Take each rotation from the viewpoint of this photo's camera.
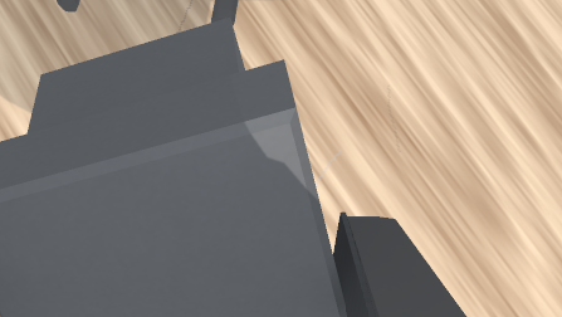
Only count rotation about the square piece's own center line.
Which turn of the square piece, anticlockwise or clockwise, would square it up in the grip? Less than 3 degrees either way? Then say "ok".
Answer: clockwise
